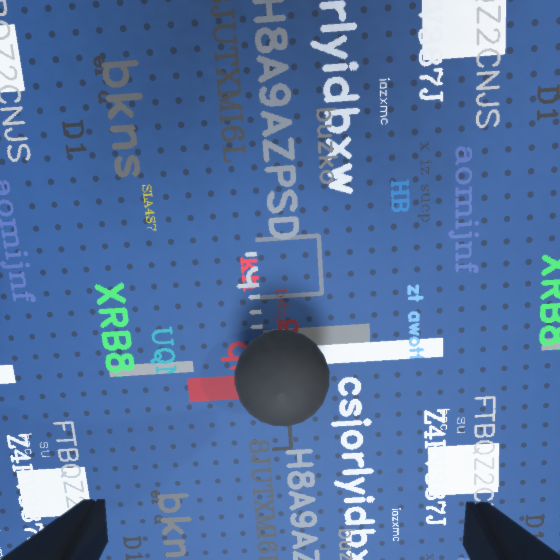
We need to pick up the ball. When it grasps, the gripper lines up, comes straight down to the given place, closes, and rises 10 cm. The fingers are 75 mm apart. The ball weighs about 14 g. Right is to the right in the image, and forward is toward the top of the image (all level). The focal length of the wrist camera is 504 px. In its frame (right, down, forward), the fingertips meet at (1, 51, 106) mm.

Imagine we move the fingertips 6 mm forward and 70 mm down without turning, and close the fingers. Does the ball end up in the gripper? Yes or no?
No

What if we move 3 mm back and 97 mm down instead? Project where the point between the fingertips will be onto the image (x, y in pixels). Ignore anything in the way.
(285, 367)

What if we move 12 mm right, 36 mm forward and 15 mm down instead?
(336, 336)

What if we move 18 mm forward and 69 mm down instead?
(285, 337)

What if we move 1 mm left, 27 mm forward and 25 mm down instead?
(281, 357)

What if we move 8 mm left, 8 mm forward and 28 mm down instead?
(253, 420)
